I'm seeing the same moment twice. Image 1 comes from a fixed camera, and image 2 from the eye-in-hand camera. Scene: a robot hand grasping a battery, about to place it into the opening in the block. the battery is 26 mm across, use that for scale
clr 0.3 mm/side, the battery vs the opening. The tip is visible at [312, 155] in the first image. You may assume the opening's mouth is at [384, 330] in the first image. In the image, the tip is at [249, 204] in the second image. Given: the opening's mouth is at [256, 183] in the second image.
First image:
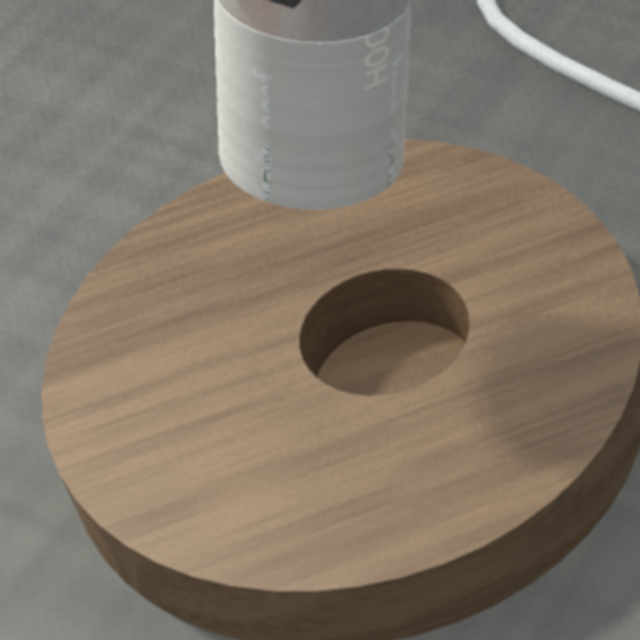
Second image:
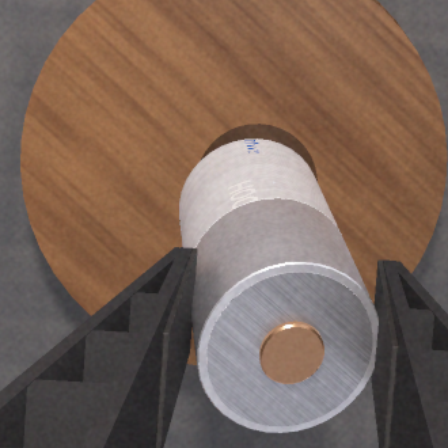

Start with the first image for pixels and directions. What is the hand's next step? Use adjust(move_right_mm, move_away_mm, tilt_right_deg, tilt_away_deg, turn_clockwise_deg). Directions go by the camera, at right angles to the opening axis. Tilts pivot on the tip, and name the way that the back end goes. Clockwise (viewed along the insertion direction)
adjust(4.0, -4.1, -12, -4, 0)
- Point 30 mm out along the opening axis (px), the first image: [350, 189]
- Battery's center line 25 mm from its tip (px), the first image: [313, 4]
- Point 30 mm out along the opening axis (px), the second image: [247, 227]
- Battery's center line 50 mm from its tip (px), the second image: [291, 350]
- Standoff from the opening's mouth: 34.4 mm
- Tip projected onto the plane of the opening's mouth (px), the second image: [259, 158]
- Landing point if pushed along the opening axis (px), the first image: [354, 318]

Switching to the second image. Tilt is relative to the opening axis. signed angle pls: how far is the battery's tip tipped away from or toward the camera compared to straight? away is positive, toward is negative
-4.8°
